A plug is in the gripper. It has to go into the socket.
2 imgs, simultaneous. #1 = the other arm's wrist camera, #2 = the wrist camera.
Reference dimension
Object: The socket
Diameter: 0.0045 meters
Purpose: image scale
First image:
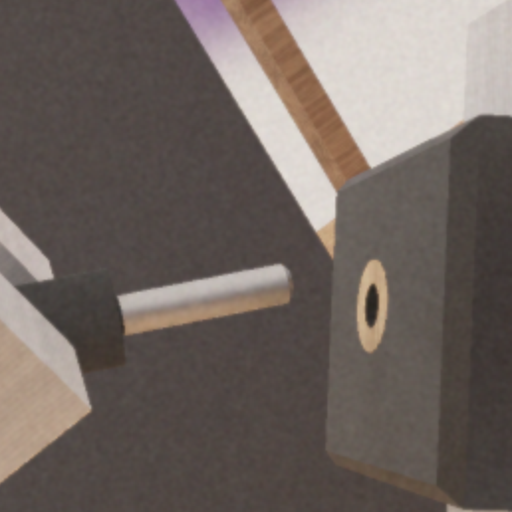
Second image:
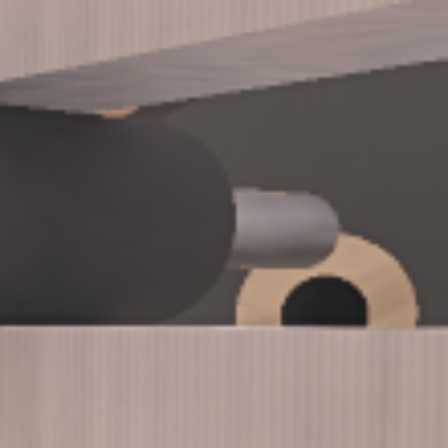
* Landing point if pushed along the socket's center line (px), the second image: (337, 249)
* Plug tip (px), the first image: (289, 282)
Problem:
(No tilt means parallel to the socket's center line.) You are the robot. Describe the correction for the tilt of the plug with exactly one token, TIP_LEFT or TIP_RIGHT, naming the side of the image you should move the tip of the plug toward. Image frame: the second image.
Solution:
TIP_LEFT
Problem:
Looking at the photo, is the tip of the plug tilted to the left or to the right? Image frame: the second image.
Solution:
To the right.
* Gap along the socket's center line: 7.7 mm
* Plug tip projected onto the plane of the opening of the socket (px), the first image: (363, 286)
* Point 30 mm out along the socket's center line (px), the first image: (69, 292)
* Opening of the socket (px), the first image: (372, 305)
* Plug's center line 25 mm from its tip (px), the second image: (57, 219)
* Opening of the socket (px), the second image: (324, 315)
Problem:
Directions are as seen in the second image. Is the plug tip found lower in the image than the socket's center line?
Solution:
No
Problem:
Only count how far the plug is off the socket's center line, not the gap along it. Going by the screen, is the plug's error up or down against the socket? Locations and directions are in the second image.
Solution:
The error is up on the screen.
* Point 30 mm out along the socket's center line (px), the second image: (178, 249)
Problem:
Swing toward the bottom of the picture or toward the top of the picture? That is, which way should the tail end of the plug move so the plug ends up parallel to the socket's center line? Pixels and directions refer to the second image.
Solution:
Up
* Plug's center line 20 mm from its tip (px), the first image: (95, 320)
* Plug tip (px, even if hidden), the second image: (305, 231)
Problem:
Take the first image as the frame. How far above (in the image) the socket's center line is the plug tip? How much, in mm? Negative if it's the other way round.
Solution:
1.9
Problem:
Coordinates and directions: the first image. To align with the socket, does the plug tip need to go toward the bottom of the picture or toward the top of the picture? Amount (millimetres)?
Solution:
Down, 1.9 mm
